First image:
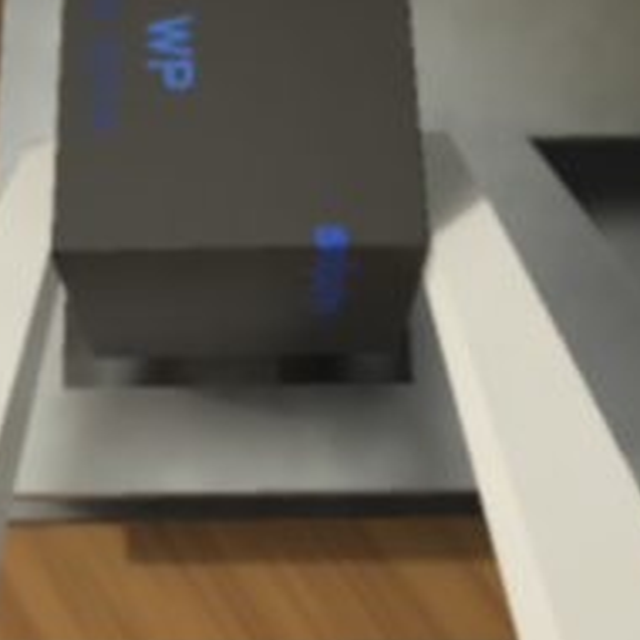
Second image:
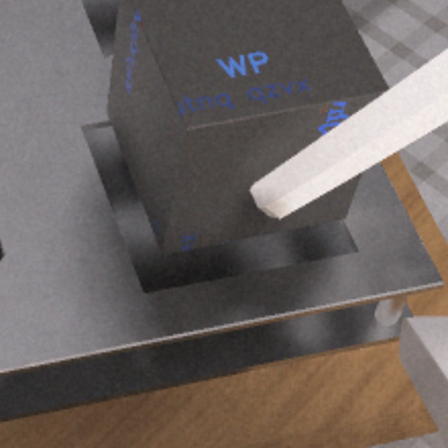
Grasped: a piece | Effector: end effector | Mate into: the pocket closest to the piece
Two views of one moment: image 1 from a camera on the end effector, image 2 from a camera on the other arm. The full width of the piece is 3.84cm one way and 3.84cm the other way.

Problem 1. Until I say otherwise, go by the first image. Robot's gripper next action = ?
It's lined up and straight, so slide it straight in.
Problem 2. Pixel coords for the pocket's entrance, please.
[234, 222]
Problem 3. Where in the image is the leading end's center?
[243, 215]
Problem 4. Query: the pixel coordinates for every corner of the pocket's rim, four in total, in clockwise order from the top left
[73, 78], [391, 71], [414, 383], [61, 388]
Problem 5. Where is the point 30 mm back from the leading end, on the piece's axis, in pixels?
[237, 111]
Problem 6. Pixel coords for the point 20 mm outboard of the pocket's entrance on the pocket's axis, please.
[231, 161]
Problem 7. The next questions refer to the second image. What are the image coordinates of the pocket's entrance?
[215, 186]
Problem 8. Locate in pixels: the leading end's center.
[222, 165]
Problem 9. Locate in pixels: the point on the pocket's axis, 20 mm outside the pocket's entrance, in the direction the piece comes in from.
[231, 119]
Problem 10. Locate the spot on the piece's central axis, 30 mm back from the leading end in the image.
[246, 59]
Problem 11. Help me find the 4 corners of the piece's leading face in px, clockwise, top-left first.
[106, 113], [278, 82], [345, 219], [162, 256]
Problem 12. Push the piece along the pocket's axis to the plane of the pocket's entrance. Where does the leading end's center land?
[218, 181]
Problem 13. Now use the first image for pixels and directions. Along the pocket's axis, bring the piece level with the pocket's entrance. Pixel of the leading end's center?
[243, 229]
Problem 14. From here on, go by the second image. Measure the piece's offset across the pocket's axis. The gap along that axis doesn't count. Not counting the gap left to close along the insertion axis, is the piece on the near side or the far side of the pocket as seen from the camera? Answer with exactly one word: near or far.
far
